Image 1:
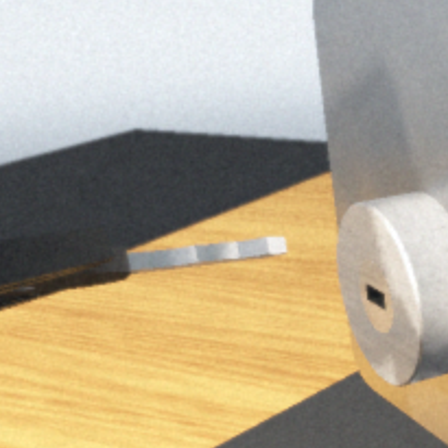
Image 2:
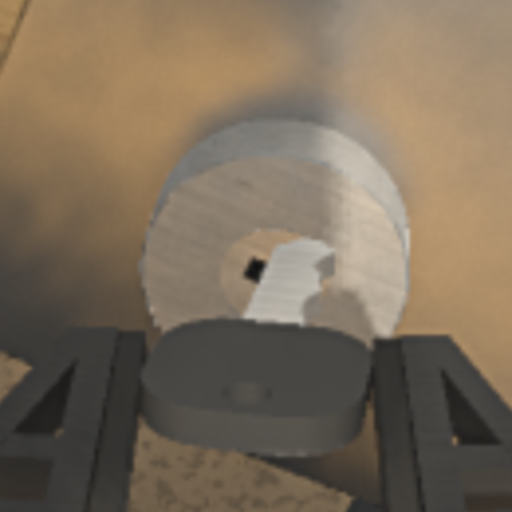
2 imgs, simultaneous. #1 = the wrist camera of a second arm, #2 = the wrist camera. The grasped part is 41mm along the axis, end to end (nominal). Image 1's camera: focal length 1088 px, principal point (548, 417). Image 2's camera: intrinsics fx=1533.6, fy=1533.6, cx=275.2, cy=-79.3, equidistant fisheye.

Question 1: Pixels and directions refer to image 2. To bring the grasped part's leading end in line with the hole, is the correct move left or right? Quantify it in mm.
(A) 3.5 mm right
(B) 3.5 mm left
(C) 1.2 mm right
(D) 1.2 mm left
B
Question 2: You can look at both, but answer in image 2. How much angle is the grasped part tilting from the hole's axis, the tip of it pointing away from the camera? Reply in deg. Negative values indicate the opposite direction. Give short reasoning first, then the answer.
Tip at (310, 250)
30 mm back along its center line: (262, 373)
If it were straight, that would be at (294, 402)
The difference has a component of 23.2 px toward the camera
At about 10.01 px/mm, that's 23.2 / 10.01 = 2.3 mm
Its back end leans asin(2.3 / 30) = 4° that way, so its tip points away from the camera
Answer: +4
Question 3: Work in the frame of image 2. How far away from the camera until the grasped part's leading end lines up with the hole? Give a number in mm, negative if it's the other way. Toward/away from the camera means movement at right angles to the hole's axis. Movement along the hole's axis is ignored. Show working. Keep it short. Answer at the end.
Image 2: tip at (310, 250), hole at (274, 277)
Image 1: tip at (284, 245), hole at (376, 296)
Let g be the gap along the axis, d the offset away from image 2's camera, and s the offset to the right in image 2
s ≈ 3.5 mm
In image 2 it looks -3.3 mm out along the axis: 0.45 g + 0.89 d - 0.02 s = -3.3
In image 1 it looks 11.6 mm out along the axis: 0.92 g + 0.02 d - 0.38 s = 11.6
Solving: g = 14.3 mm, d = -10.9 mm
Answer: +10.9
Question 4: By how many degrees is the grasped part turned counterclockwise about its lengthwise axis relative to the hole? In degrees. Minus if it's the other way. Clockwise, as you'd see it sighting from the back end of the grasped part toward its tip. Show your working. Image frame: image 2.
Across its tip, its midline runs from (301, 249) to (319, 251)
Matched to the hole, that would run from (301, 246) to (318, 254)
So it's rolled about 22° counterclockwise
Answer: +22
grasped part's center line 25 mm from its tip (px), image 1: (111, 265)
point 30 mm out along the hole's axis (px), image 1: (195, 338)
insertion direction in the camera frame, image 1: [0.83, -0.27, 0.49]
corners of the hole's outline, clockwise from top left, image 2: (251, 255), (307, 278), (296, 299), (241, 276)
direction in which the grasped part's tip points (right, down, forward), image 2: [0.16, -0.14, 0.98]
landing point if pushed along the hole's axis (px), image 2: (315, 194)
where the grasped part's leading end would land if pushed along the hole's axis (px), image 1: (368, 228)
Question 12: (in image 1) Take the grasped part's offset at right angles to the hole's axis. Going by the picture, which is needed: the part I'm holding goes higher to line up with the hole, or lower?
lower
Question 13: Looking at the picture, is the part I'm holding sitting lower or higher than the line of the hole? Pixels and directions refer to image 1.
higher
